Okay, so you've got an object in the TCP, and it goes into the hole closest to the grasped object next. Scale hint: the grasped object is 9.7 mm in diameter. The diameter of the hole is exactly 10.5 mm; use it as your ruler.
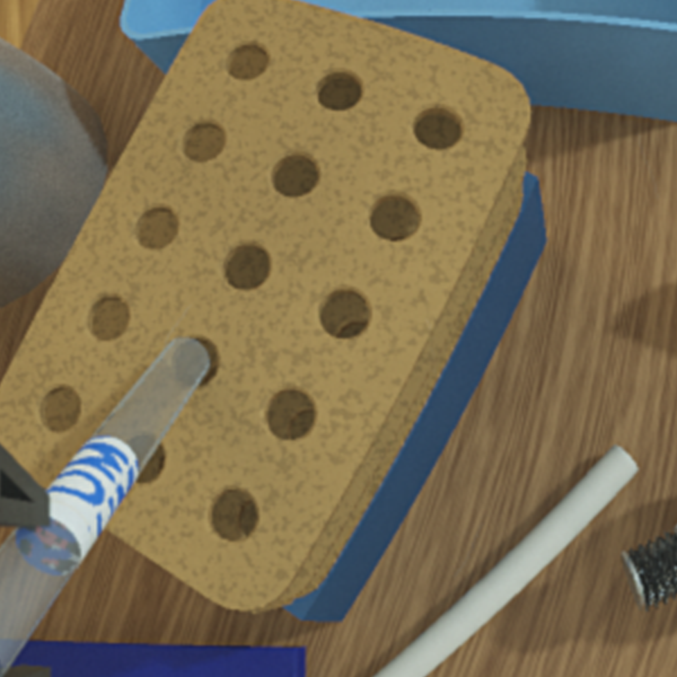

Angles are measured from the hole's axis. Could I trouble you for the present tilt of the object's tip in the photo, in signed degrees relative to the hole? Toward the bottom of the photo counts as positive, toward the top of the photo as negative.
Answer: -34°
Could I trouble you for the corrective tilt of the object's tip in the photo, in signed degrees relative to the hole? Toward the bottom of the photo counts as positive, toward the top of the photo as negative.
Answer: +34°
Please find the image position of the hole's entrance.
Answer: [193, 361]
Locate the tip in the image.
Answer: [187, 357]
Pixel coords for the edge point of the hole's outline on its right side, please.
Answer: [216, 359]
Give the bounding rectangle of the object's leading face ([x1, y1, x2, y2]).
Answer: [167, 337, 208, 377]
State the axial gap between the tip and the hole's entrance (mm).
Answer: 3.7 mm
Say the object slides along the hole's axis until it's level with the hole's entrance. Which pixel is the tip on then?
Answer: [193, 361]
